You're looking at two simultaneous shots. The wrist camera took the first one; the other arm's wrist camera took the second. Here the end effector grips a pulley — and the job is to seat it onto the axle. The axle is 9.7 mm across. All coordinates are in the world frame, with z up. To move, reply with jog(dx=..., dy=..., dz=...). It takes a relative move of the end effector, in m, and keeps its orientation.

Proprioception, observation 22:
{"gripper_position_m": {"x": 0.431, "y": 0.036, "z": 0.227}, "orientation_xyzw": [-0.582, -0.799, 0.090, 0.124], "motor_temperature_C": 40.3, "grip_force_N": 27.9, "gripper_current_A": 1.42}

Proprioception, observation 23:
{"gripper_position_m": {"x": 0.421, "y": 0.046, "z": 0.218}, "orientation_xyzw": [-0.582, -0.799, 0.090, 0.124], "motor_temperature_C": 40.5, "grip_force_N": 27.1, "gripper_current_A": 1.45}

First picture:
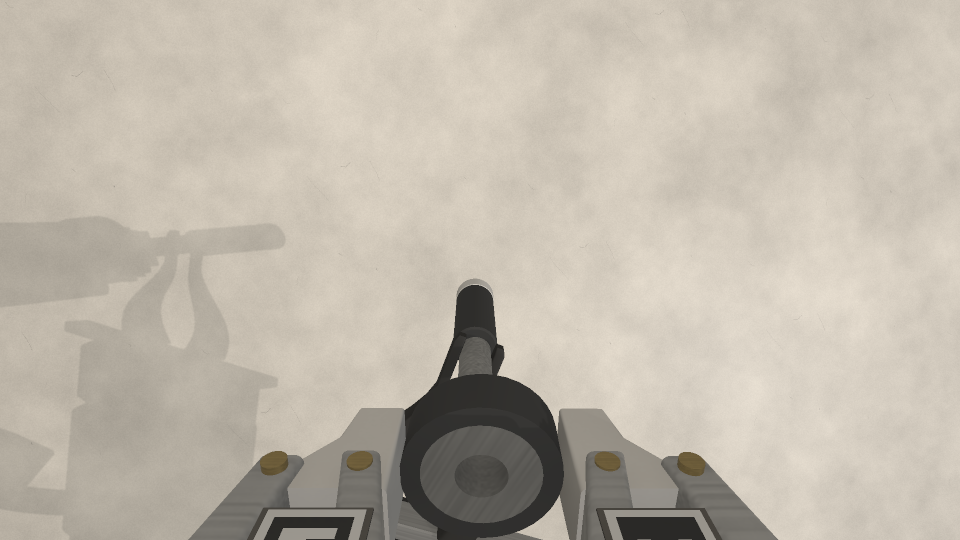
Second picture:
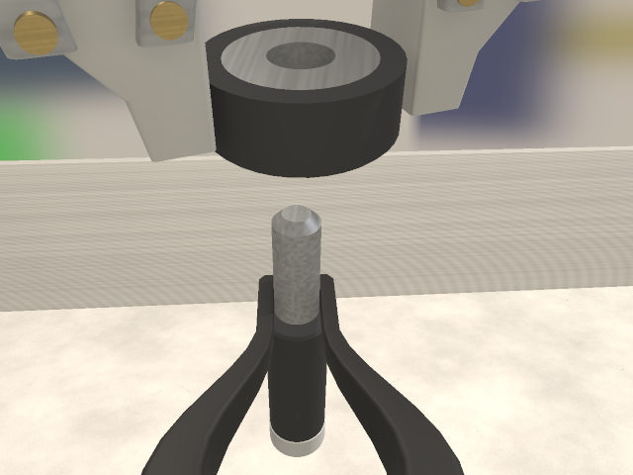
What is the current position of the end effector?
{"x": 0.421, "y": 0.046, "z": 0.218}
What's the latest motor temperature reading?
40.5 C
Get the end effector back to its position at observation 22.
jog(dx=0.010, dy=-0.010, dz=0.009)
